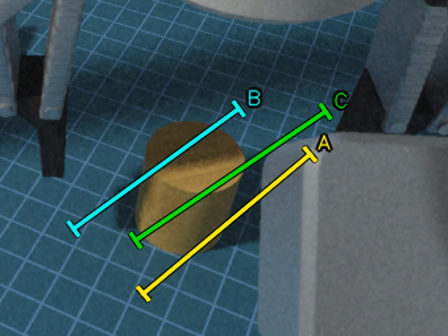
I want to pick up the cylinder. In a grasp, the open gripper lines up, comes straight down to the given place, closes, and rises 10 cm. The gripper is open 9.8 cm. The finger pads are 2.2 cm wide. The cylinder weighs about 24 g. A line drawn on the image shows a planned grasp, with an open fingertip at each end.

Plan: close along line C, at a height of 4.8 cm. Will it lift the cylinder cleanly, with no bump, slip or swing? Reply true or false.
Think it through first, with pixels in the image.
Open fingertips: [135, 240] and [325, 111]
Way in: clear.
Between the pads: nothing. They close 0.9 cm short of it.
Answer: false
